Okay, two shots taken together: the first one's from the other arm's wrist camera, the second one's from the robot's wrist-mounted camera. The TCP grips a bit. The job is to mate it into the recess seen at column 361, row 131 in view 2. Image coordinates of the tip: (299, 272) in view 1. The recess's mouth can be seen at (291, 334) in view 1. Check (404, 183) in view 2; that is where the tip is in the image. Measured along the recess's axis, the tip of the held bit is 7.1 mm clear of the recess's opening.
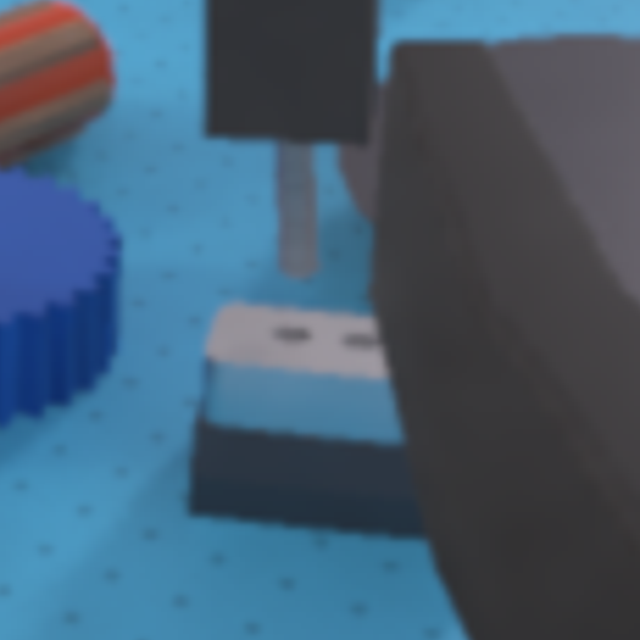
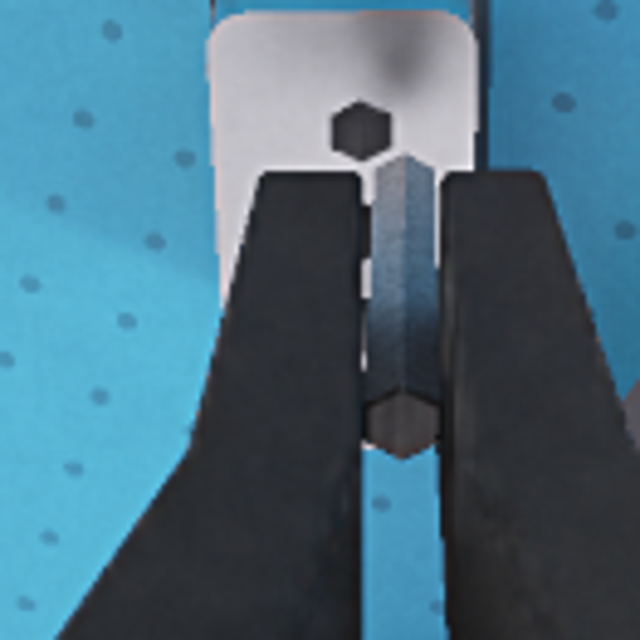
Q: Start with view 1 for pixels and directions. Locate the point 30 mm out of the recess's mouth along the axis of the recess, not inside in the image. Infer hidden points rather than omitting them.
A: (312, 99)

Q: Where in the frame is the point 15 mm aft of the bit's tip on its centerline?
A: (294, 156)

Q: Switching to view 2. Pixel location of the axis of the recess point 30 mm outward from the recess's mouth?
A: (360, 385)

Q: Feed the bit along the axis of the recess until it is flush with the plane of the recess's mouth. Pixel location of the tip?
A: (402, 132)

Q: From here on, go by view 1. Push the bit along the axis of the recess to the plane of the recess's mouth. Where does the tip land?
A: (294, 325)

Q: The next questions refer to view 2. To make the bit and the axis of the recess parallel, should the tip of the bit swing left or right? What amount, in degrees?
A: Left, 1 degree

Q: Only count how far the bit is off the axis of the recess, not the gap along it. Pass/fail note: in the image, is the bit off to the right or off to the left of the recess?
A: Off to the right

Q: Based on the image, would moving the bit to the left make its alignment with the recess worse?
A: No

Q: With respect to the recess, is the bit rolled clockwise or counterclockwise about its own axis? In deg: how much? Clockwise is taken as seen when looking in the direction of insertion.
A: Clockwise, 1 degree

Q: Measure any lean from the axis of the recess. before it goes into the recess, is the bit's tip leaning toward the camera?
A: no
